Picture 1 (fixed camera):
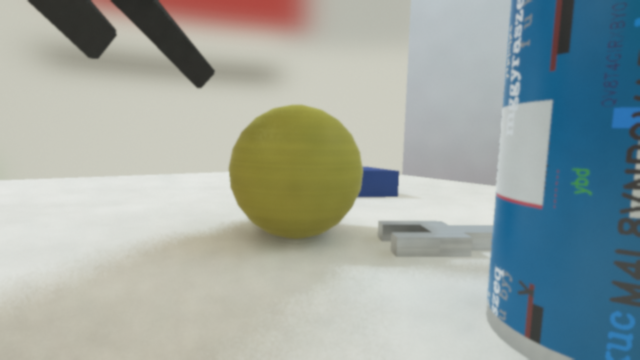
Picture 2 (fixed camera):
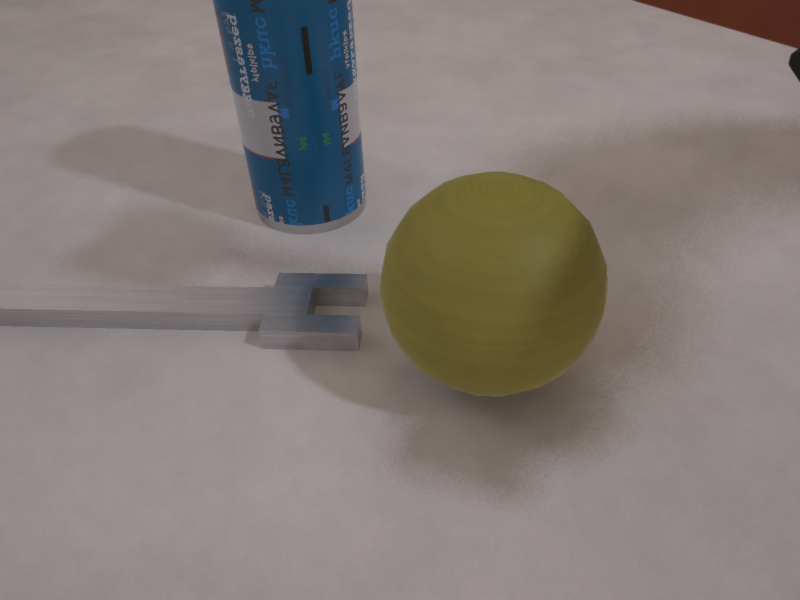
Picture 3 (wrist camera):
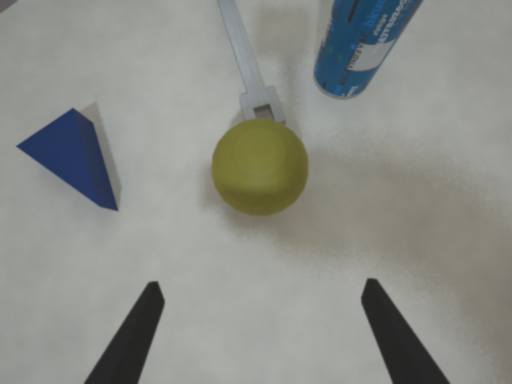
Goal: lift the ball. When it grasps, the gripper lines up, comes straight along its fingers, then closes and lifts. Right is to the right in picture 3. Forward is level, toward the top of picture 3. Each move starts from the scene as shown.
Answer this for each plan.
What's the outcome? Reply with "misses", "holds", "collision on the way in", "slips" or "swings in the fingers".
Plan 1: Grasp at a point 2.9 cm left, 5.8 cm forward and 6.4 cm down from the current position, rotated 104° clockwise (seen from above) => collision on the way in
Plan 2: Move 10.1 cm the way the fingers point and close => holds
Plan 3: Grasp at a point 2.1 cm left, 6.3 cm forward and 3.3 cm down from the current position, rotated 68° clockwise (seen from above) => slips
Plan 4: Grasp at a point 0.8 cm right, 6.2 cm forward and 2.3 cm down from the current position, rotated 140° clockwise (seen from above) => slips
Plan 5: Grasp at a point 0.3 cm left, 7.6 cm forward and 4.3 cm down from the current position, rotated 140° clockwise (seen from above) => holds
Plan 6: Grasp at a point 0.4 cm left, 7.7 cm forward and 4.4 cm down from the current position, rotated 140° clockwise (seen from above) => holds
